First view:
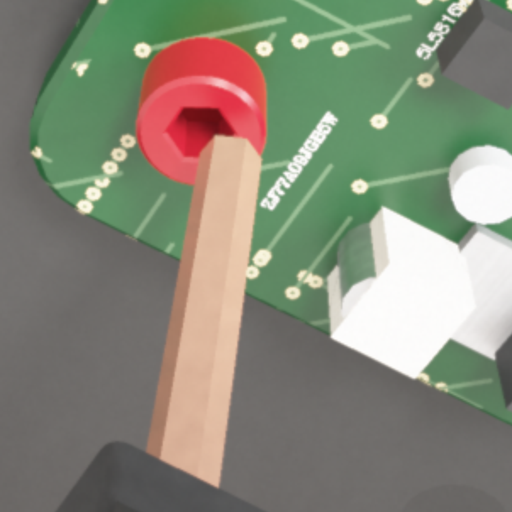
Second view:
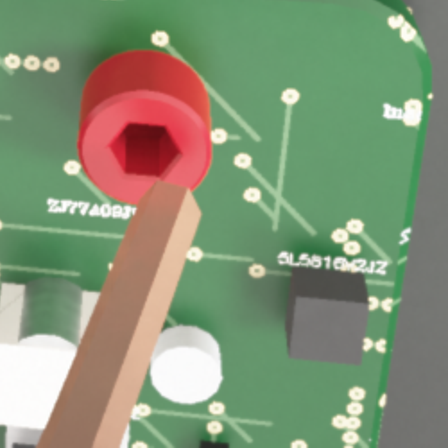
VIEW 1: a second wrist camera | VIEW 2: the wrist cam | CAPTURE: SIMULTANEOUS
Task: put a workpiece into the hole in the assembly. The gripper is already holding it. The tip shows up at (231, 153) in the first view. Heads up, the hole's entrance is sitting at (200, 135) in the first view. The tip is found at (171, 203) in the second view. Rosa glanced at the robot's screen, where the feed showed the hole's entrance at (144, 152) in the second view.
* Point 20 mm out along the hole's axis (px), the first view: (187, 313)
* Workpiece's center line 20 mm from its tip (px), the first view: (194, 391)
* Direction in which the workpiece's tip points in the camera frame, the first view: [0.17, -0.59, 0.79]
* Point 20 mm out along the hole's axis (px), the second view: (141, 339)
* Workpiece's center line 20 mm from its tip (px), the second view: (95, 401)
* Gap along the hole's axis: 4 mm
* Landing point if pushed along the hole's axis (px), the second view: (170, 172)
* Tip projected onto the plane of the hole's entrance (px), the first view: (232, 124)

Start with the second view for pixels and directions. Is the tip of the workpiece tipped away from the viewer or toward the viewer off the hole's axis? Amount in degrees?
0°

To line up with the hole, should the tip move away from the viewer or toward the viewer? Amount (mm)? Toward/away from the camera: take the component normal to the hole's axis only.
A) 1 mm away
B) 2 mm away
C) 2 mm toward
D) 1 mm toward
C

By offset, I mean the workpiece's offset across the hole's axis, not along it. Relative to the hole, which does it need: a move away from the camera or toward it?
toward

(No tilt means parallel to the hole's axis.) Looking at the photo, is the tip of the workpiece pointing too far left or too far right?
It's pointing too far right.

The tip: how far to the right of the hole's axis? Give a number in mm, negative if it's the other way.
+2

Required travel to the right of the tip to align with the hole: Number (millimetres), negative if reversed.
-2

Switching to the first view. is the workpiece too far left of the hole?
no

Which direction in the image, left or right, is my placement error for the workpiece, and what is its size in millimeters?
Right, 2 mm

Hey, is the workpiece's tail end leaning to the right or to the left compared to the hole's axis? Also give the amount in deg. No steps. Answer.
Left, 5°

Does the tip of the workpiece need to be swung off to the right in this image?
No.
